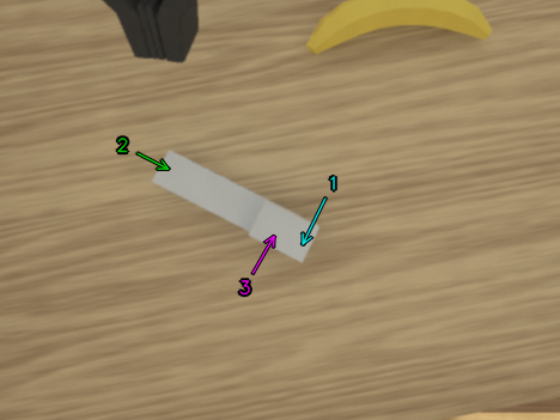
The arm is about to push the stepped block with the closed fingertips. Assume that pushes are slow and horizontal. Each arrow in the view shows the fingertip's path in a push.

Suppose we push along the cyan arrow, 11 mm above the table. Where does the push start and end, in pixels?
From (325, 198) to (302, 243)

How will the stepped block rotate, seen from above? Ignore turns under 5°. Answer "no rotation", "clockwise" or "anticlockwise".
clockwise
